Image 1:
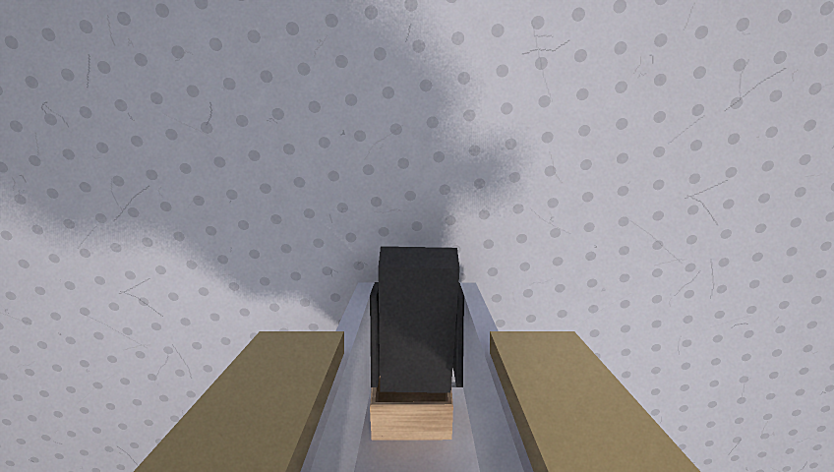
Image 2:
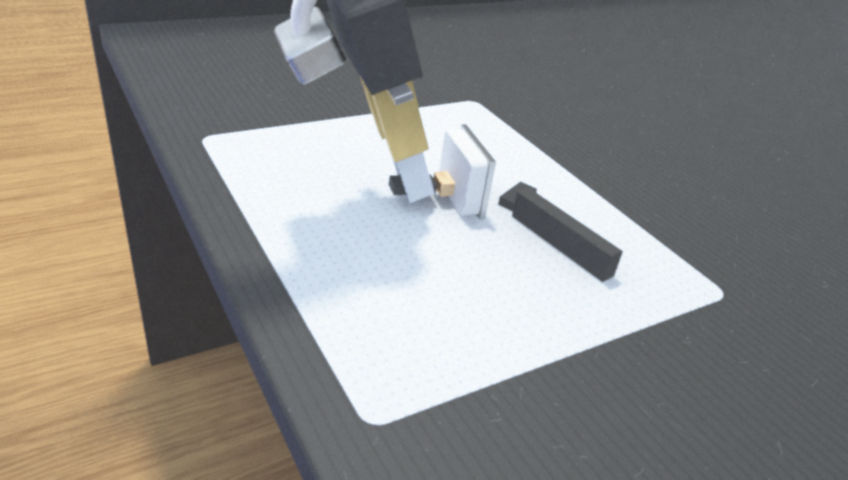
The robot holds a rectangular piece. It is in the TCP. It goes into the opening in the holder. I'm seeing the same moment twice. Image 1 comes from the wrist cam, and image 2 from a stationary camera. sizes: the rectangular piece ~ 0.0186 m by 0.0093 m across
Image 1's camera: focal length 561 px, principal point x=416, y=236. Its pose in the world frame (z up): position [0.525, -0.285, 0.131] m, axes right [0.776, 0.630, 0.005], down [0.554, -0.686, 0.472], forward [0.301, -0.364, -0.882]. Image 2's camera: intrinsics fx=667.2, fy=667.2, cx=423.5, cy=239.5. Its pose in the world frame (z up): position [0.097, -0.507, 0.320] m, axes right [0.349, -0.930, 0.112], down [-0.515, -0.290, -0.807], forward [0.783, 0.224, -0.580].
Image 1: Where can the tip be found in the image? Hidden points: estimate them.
x=415, y=379
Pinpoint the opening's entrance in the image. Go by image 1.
x=411, y=388
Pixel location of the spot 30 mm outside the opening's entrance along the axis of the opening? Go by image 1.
x=411, y=297
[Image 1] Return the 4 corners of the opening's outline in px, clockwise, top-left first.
x=377, y=375, x=446, y=375, x=448, y=401, x=375, y=402
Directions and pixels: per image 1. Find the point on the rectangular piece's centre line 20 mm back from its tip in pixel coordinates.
x=417, y=321
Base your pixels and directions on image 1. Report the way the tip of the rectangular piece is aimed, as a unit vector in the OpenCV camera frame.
[-0.02, 0.87, 0.50]
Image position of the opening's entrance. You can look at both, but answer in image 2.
x=437, y=184
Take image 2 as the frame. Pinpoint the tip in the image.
x=433, y=183
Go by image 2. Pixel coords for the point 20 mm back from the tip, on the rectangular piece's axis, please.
x=412, y=184
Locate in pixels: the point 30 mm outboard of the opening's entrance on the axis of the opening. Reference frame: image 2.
x=404, y=186
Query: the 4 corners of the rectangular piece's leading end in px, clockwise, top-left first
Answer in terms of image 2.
x=431, y=173, x=437, y=184, x=435, y=193, x=429, y=182
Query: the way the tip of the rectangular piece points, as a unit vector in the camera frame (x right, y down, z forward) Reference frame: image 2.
[0.94, -0.06, 0.32]
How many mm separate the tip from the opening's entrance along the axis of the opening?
3.0 mm
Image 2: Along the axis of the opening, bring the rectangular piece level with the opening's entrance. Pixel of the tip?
x=436, y=183
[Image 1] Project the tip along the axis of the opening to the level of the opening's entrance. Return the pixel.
x=415, y=388
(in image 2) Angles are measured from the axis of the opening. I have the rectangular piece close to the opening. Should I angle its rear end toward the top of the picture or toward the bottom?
Bottom
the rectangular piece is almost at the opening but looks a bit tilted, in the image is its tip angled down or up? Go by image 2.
its tip is angled down.
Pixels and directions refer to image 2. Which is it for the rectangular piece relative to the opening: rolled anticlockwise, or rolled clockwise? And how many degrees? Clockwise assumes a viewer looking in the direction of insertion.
0 deg
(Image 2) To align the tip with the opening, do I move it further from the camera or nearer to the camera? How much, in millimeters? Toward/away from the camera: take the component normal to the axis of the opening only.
1.0 mm nearer
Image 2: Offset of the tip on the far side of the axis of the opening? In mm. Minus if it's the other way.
1.0
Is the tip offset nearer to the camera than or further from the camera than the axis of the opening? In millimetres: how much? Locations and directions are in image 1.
0.1 mm further
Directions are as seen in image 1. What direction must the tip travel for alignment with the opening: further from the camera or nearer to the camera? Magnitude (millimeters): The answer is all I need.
0.1 mm nearer
